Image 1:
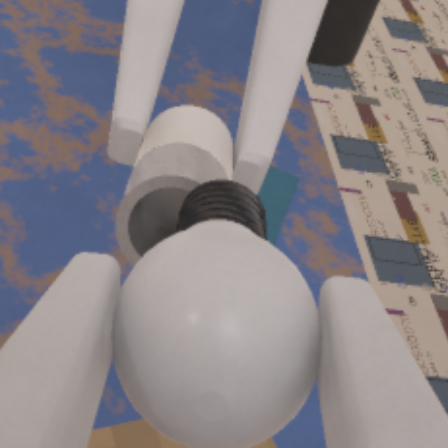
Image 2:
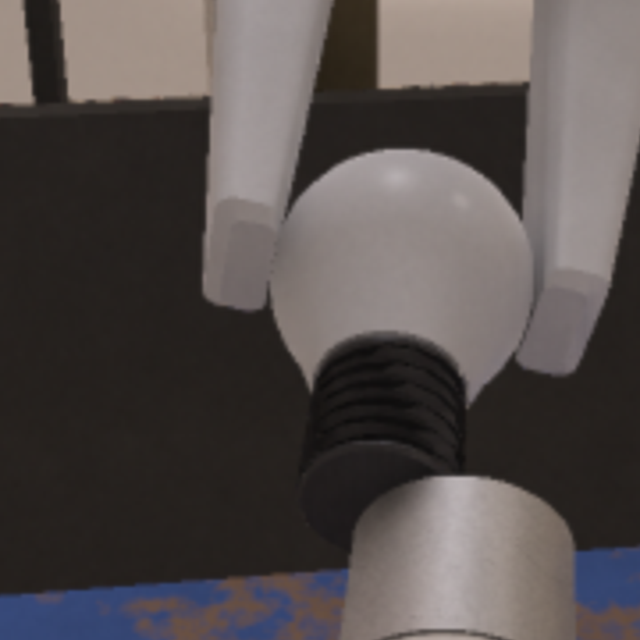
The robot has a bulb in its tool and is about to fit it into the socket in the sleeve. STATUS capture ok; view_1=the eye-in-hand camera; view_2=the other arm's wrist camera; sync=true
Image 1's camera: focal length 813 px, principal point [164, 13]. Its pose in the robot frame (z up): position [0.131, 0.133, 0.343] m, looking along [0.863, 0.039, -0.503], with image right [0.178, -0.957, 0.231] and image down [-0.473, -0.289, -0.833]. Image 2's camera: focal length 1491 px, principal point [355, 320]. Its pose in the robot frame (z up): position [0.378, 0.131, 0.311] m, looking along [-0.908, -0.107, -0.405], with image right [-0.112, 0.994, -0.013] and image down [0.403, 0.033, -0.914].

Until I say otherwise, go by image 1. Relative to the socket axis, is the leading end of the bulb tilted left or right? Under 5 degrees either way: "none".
none

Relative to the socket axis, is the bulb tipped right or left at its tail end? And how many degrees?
0 degrees

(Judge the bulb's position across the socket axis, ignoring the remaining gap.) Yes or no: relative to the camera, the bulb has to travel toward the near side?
No

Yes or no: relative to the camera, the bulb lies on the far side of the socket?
No

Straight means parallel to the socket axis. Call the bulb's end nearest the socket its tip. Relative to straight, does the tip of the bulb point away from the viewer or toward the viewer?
toward

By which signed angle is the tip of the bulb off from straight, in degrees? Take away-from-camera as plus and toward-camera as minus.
-3°
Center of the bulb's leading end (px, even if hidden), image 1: [222, 217]
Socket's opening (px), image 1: [172, 229]
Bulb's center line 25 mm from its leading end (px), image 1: [218, 290]
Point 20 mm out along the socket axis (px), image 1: [161, 282]
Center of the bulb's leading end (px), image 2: [378, 505]
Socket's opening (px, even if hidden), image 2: [463, 550]
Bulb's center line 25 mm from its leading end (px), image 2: [395, 343]
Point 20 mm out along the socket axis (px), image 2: [471, 410]
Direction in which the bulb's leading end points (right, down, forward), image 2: [-0.09, 0.63, -0.77]
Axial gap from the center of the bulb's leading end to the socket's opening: 0.5 mm
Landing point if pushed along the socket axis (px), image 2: [377, 509]
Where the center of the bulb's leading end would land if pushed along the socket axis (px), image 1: [222, 216]
